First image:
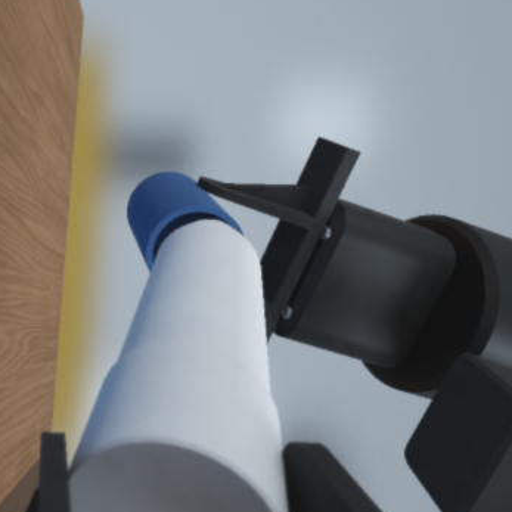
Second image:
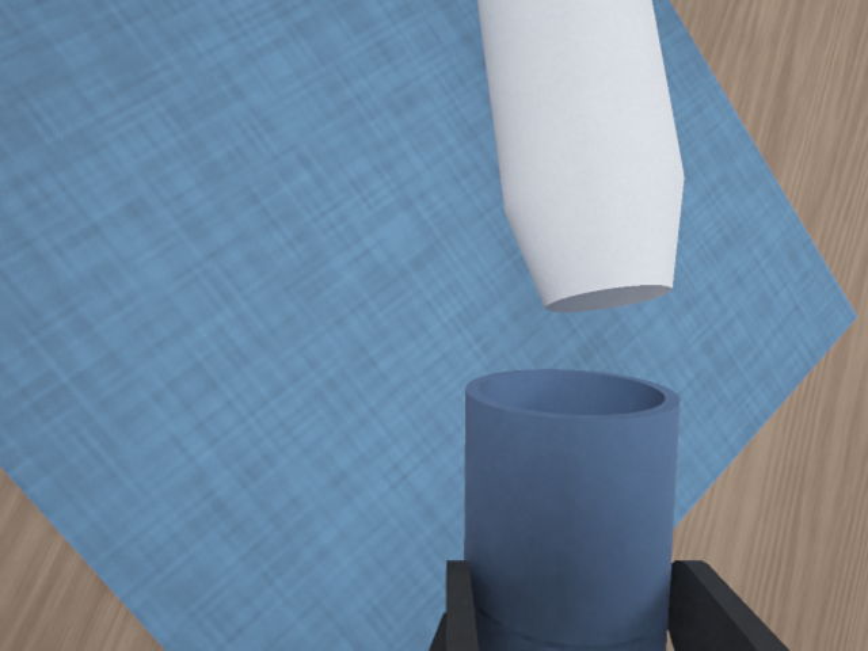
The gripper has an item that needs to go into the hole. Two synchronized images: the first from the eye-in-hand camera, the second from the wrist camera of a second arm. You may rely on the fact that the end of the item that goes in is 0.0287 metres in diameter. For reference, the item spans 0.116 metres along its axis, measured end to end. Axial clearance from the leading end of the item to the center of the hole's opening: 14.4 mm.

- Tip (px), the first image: (209, 250)
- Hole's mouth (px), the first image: (196, 253)
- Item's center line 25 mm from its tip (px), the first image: (205, 281)
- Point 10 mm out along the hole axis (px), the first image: (203, 264)
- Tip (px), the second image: (606, 299)
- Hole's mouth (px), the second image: (568, 389)
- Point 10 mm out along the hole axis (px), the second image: (570, 328)
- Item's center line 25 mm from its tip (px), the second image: (584, 155)
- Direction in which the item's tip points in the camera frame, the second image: [0.10, 0.98, -0.16]
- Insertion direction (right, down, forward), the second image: [0.00, 0.99, 0.13]
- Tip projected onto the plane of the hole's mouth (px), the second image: (603, 387)
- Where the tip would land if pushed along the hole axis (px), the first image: (198, 235)

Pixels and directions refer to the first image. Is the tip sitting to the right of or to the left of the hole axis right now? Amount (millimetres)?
0.3 mm right

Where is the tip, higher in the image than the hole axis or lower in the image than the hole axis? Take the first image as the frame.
Higher

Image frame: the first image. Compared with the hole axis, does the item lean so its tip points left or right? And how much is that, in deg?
17° right

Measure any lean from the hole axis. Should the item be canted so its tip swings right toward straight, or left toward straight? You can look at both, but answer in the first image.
Left

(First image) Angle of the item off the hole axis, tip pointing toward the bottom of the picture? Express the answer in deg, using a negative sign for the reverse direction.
0
